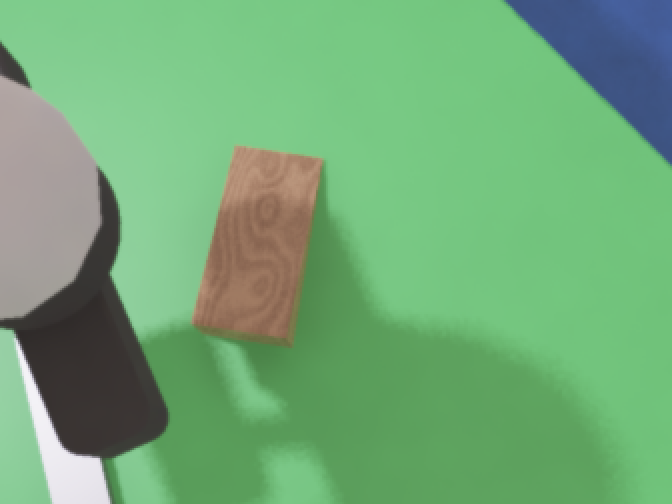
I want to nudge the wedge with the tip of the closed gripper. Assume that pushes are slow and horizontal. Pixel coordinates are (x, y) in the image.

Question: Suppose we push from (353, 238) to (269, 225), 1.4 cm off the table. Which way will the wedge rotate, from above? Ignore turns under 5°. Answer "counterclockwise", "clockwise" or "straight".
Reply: counterclockwise
